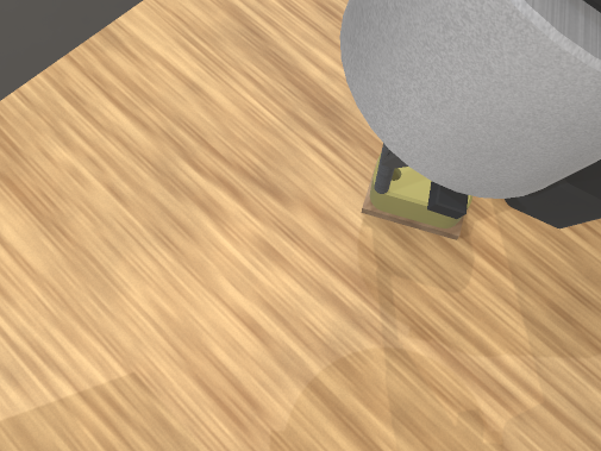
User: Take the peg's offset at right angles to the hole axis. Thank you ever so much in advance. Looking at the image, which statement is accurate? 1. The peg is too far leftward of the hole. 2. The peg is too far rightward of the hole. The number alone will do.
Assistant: 1
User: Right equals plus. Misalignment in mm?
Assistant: -3.9 mm
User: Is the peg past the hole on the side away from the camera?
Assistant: No
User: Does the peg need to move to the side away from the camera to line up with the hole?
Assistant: Yes
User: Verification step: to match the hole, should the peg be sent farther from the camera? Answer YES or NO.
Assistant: YES
